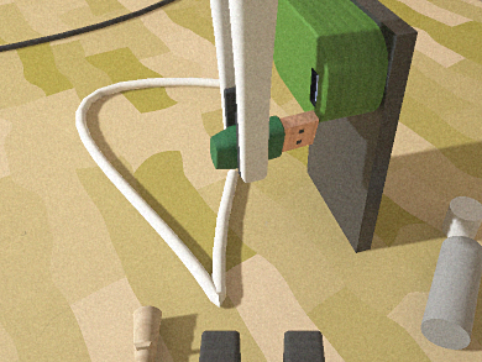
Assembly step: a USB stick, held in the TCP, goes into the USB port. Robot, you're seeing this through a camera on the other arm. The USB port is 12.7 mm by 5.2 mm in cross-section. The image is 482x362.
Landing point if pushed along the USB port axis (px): (322, 125)
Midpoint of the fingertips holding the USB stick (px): (245, 160)

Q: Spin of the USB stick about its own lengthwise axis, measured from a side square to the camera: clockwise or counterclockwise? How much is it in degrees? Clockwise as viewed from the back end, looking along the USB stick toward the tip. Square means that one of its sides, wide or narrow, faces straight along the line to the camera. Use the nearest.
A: Counterclockwise, 35.6°

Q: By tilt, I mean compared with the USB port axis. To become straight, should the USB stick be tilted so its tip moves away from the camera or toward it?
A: It should be tilted so its tip moves toward the camera.

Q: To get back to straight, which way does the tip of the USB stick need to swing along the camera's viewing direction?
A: Toward the camera
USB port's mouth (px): (313, 88)

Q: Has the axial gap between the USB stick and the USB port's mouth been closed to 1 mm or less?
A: No
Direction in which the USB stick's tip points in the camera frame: [0.92, -0.25, 0.28]

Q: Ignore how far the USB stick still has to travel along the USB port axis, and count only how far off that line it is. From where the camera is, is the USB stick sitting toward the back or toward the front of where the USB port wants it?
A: front
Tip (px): (313, 127)
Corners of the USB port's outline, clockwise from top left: (311, 66), (318, 74), (315, 108), (309, 100)

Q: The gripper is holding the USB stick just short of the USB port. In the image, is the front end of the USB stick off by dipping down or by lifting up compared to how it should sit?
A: up
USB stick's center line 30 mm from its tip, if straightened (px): (221, 146)

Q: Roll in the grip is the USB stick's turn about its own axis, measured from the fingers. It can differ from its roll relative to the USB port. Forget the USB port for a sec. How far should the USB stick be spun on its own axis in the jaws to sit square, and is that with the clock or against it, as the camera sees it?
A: 13.9 degrees against the clock

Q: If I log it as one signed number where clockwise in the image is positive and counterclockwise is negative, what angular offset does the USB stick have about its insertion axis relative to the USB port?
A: 13.9°
